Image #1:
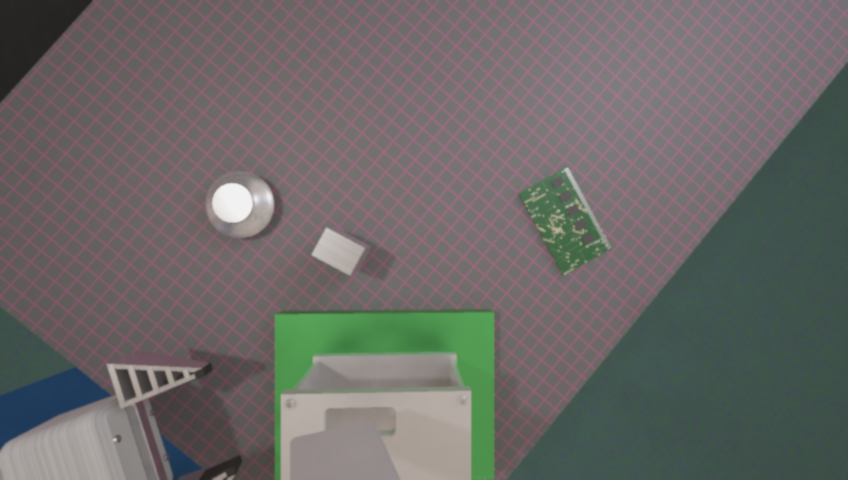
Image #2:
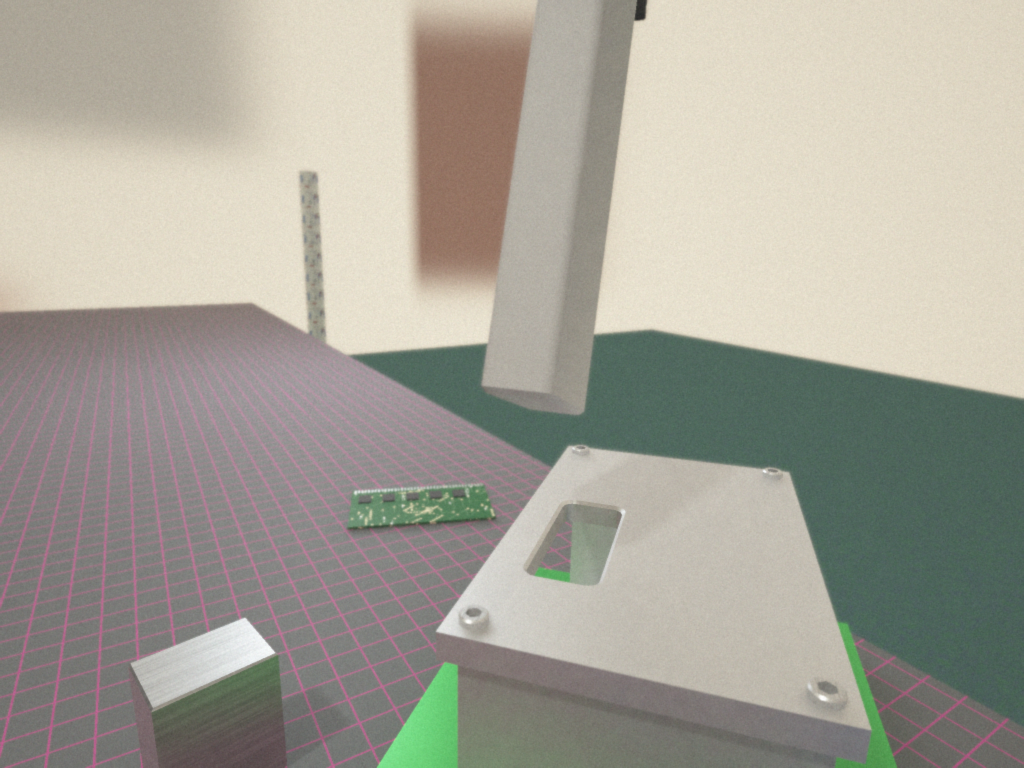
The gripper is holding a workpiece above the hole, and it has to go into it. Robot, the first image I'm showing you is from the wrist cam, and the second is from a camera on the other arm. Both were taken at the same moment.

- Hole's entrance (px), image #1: (359, 422)
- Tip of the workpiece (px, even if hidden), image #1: (334, 442)
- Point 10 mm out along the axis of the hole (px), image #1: (357, 432)
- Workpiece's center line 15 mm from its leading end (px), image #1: (338, 462)
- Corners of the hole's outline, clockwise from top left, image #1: (325, 409), (394, 408), (394, 435), (325, 437)
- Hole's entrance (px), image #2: (579, 536)
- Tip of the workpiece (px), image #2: (537, 405)
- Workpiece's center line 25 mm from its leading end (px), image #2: (551, 300)
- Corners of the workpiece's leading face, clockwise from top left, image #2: (484, 392), (546, 399), (579, 415), (530, 409)
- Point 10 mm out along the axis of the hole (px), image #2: (580, 499)
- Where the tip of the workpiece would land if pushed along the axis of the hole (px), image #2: (533, 543)
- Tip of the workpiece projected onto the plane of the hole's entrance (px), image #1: (347, 406)

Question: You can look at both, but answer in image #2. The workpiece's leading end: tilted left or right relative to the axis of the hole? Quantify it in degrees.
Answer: 5 degrees left

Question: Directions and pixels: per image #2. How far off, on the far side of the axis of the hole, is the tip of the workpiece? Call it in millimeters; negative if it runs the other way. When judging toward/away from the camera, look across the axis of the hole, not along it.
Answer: -4.8

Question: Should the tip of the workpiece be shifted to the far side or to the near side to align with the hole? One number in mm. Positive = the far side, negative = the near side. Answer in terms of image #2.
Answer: 4.8

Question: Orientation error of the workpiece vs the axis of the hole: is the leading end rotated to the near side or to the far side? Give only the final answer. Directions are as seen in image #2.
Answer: Near side

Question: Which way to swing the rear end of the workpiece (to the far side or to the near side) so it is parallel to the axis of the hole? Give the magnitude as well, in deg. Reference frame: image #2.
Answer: 20 degrees to the near side

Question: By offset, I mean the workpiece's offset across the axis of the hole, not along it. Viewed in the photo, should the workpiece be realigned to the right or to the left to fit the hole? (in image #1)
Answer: Right
